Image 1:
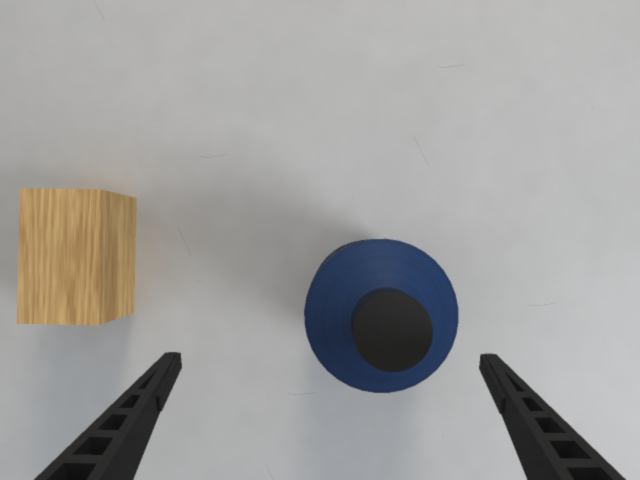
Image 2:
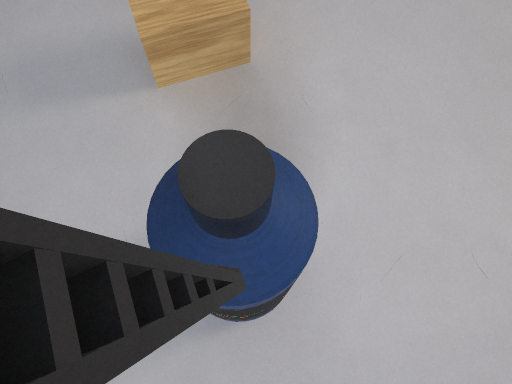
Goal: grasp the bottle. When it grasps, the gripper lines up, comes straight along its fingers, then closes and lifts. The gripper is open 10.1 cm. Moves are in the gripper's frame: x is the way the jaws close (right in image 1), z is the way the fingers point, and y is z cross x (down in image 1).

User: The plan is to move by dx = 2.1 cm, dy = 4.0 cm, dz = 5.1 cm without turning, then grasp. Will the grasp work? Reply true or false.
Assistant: false
